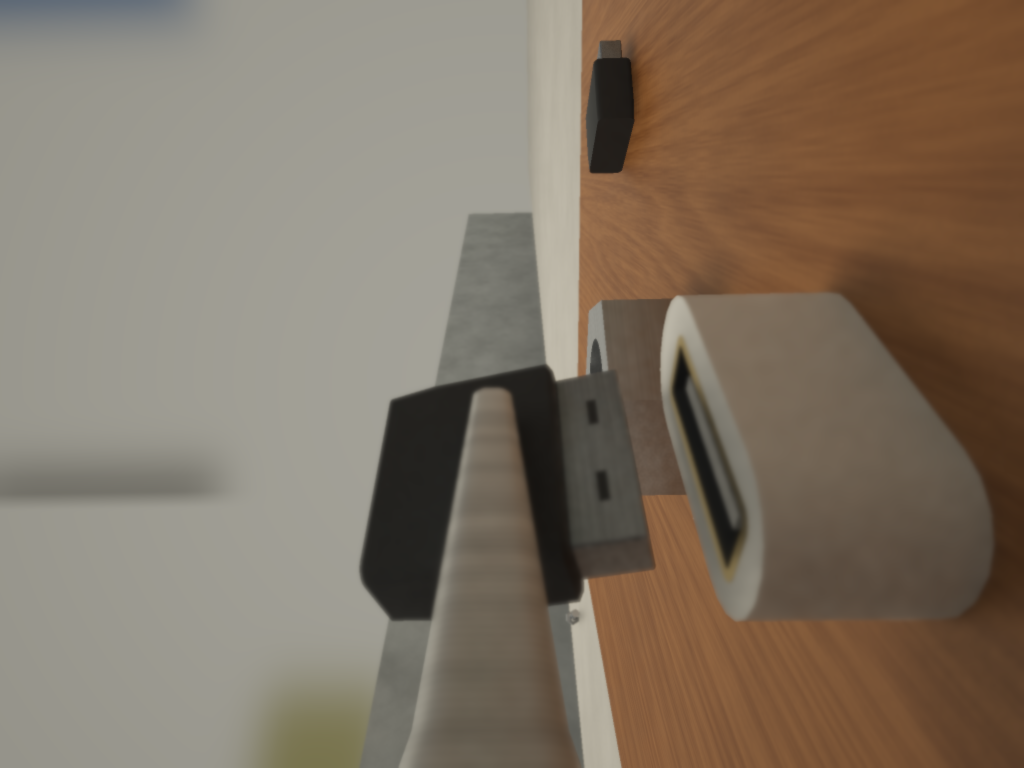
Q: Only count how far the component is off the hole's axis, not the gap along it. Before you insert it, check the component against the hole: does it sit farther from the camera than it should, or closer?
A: Farther
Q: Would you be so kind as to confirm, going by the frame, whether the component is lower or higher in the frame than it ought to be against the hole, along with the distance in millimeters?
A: Lower, 1.6 mm
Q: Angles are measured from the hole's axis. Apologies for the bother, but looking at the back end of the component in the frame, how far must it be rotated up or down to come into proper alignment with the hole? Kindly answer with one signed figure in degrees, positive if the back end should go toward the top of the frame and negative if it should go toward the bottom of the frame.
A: +9°
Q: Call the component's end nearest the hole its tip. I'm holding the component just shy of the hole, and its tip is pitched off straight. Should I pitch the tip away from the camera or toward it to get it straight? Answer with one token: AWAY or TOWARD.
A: AWAY
